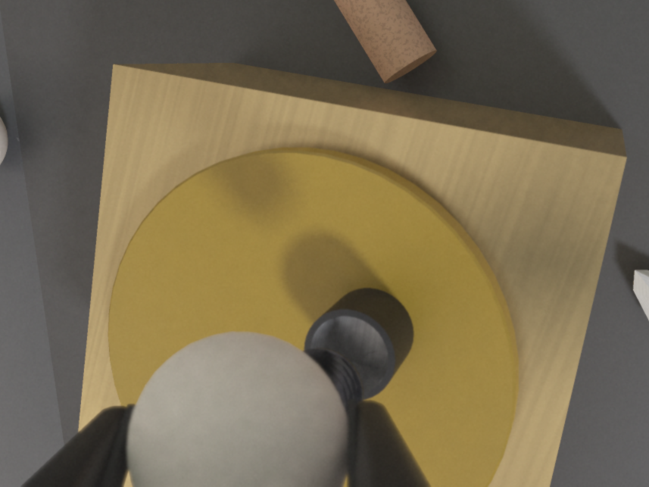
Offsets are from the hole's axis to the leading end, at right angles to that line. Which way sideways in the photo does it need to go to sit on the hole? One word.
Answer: left

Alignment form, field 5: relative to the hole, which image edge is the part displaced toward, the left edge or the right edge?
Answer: Right edge

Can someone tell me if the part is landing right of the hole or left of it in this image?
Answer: It's landing right of it.

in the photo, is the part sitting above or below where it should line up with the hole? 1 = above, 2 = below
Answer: 1

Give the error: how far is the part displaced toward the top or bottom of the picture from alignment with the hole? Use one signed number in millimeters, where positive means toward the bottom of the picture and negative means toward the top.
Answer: -1.3 mm

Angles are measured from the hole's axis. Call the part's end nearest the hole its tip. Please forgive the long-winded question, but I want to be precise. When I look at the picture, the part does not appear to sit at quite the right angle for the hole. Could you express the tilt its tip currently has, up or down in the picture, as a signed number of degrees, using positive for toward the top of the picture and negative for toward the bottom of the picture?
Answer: -9°

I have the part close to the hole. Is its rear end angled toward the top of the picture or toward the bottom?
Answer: Top

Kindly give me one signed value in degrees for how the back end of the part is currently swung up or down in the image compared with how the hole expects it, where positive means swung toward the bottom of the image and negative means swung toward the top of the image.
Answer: -9°
